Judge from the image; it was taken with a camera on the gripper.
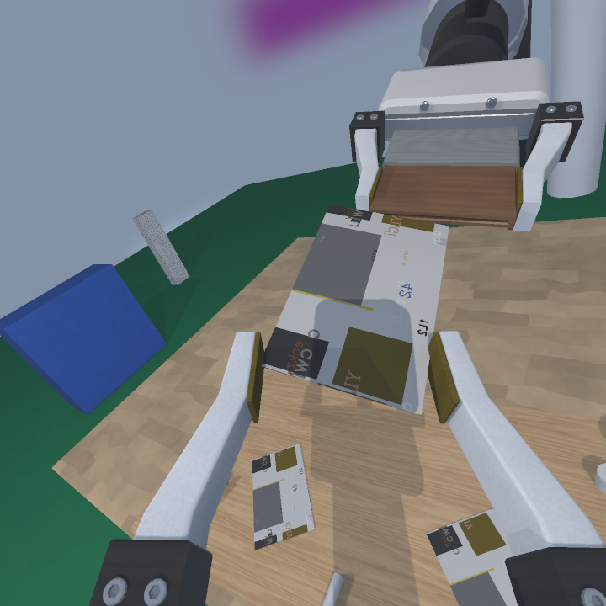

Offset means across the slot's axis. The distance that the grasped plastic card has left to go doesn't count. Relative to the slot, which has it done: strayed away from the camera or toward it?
away

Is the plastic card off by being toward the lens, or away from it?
Away from the lens, 2.5 mm.

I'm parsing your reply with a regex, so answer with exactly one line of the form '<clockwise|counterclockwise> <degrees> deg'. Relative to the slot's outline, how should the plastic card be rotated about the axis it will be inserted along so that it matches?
counterclockwise 9 deg

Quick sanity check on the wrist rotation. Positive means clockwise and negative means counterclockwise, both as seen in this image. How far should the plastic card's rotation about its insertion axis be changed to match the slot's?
-9°

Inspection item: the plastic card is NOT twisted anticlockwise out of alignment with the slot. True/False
True

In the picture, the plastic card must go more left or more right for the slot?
More right

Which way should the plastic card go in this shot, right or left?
It should go right.

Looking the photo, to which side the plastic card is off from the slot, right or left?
Left
